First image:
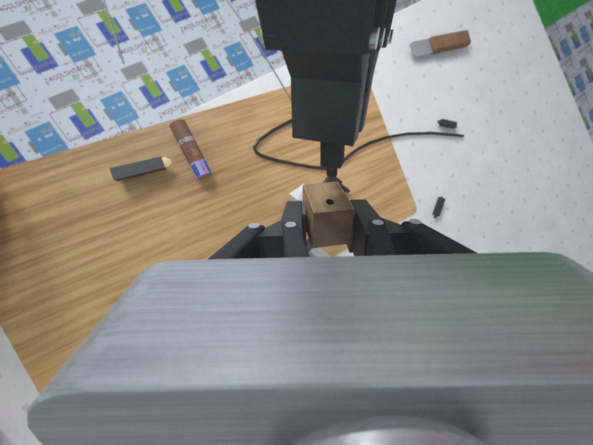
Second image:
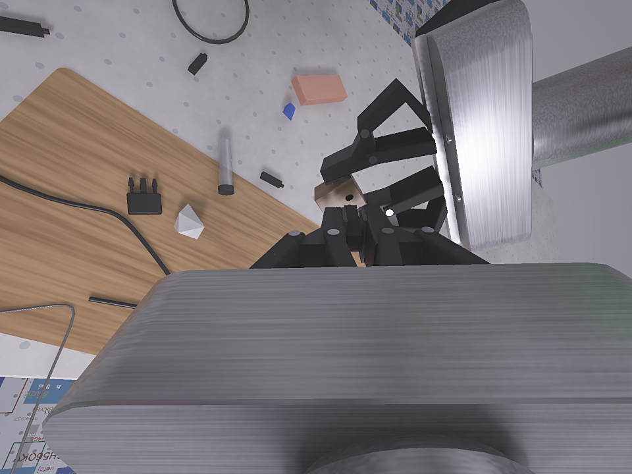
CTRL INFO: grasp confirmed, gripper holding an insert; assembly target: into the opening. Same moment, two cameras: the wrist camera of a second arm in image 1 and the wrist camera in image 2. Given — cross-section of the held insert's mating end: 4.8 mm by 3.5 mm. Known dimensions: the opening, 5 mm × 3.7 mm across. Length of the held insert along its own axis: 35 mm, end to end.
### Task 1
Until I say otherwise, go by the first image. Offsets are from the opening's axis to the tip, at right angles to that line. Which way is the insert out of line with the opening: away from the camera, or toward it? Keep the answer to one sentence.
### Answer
It is out of line away from the camera.
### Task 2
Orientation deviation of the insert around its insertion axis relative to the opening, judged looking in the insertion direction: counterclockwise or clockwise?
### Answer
counterclockwise
